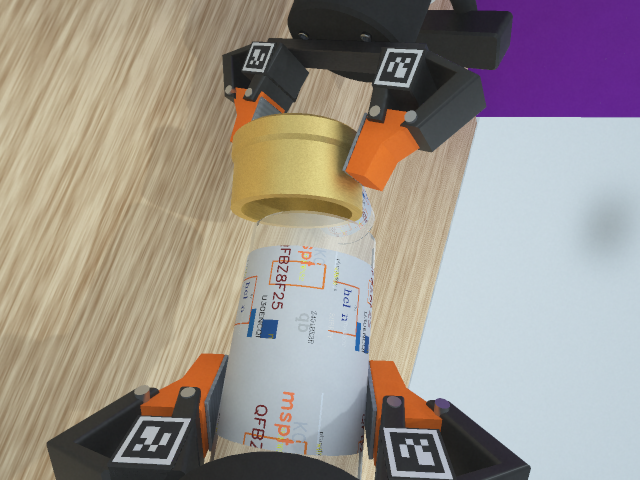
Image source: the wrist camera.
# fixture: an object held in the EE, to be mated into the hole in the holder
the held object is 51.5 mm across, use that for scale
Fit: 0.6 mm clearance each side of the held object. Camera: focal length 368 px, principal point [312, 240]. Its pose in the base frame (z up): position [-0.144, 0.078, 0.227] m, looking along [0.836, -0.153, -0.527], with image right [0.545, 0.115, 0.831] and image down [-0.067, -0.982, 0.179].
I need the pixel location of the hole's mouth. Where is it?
[296, 213]
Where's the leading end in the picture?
[314, 234]
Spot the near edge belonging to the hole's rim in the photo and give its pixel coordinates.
[296, 197]
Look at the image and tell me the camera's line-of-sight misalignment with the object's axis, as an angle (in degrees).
69
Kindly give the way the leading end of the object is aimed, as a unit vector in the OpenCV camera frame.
[0.12, -0.93, 0.35]
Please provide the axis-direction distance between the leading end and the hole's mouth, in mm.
13
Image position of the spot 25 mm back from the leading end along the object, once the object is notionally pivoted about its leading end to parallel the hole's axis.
[312, 294]
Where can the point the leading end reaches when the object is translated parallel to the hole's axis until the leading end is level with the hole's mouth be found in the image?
[315, 204]
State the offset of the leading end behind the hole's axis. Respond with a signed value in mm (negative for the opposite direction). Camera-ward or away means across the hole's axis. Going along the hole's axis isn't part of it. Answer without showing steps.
-18
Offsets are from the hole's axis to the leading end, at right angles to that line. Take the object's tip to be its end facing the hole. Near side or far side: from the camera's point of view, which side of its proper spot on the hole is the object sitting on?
Near side
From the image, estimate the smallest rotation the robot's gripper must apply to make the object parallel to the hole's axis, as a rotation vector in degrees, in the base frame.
[1, 2, 10]
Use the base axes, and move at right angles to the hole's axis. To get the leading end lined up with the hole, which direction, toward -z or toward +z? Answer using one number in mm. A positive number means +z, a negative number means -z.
-16
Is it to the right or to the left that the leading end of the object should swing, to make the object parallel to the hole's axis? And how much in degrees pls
5° left
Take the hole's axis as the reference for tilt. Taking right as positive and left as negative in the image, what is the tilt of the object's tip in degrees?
5°
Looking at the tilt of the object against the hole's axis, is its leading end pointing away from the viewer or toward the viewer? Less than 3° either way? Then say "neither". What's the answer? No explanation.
Away
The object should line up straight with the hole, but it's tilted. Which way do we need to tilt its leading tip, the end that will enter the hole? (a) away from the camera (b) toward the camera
b
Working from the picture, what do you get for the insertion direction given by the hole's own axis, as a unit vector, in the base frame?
[0.24, 0.94, -0.24]
